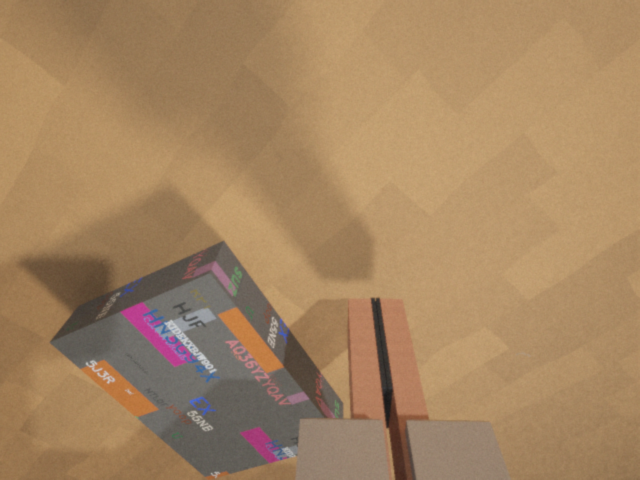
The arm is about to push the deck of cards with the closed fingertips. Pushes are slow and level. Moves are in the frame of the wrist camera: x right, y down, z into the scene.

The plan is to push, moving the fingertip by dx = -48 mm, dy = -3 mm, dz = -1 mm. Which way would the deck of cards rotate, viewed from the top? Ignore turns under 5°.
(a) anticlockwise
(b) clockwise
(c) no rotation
a
